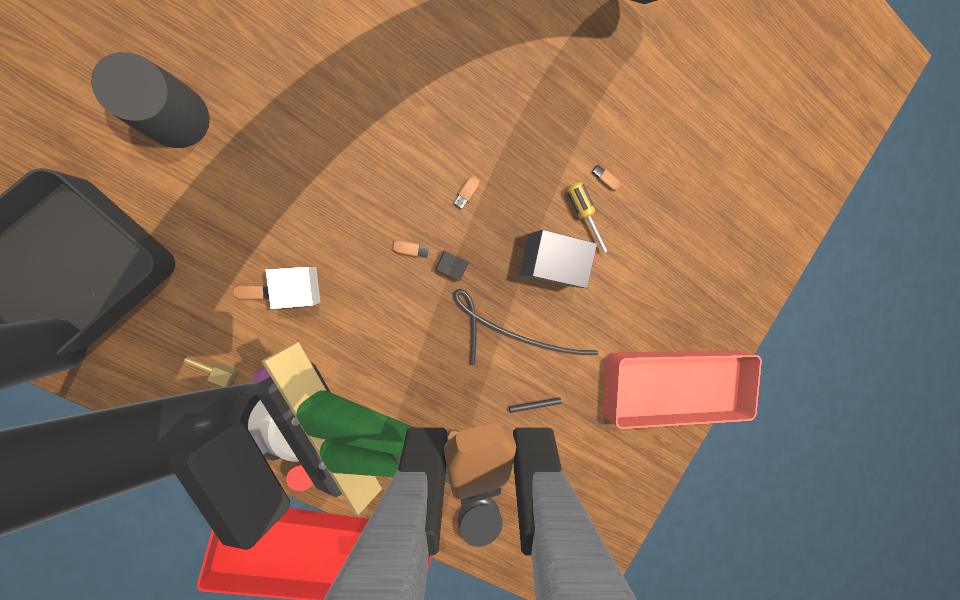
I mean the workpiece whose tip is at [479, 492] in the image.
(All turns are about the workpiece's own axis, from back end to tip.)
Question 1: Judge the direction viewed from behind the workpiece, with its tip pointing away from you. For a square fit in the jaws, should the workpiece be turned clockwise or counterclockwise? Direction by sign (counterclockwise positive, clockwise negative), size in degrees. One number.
-15
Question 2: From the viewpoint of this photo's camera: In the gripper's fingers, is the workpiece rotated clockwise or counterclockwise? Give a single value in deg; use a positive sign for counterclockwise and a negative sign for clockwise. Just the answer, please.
15
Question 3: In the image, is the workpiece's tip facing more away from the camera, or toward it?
away
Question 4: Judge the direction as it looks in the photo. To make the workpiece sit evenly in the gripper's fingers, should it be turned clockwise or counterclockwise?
clockwise
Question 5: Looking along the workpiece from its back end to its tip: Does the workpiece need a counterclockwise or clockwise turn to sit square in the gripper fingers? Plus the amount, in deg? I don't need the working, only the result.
15° clockwise
